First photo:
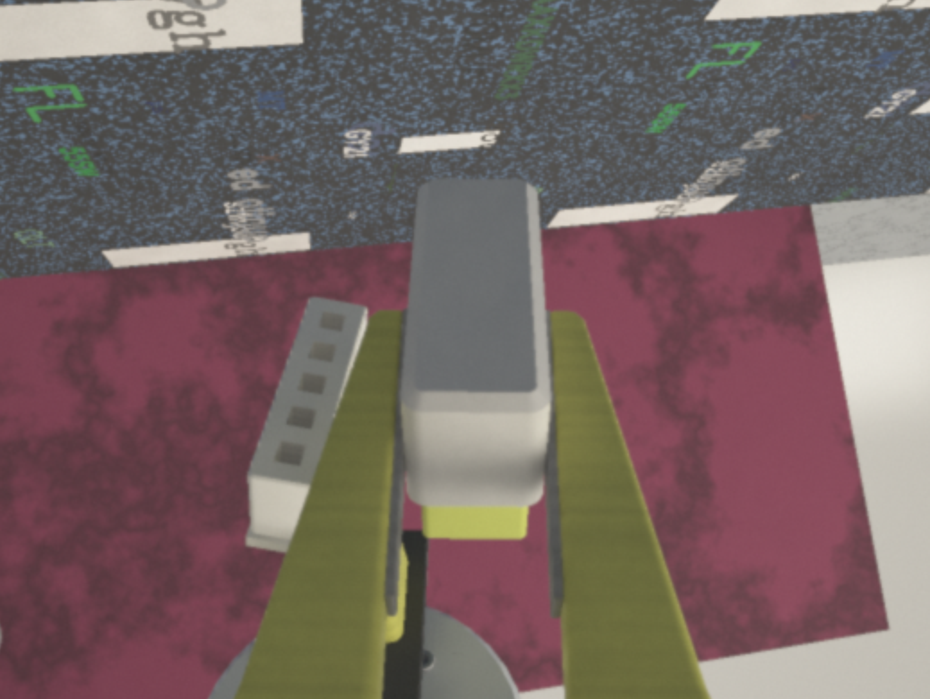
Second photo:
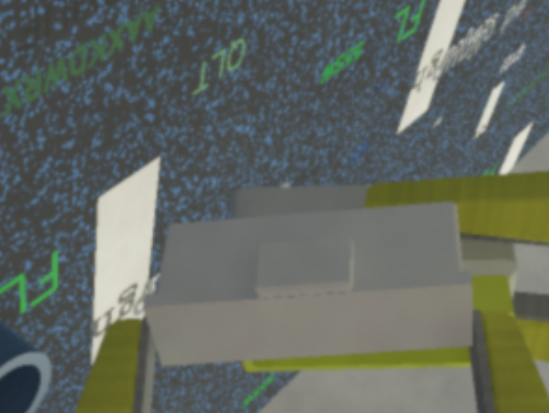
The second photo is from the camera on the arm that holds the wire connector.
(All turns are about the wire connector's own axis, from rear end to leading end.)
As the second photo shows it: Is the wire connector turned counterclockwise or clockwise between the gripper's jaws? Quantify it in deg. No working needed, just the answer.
counterclockwise, 6°
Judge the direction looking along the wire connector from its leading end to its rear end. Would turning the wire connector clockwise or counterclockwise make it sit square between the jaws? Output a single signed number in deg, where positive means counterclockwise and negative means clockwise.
6
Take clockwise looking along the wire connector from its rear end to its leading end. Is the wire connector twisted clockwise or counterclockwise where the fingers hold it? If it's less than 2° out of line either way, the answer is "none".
counterclockwise
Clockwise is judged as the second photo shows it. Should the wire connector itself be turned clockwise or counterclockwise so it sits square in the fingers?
clockwise
